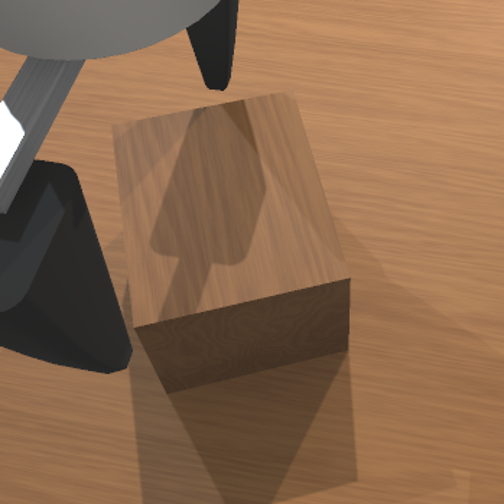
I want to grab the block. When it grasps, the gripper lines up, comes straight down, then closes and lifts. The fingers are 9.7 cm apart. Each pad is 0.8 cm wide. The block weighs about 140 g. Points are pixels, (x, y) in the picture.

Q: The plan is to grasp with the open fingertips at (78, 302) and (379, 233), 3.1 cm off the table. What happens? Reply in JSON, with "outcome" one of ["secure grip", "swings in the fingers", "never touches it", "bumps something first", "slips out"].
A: {"outcome": "secure grip"}
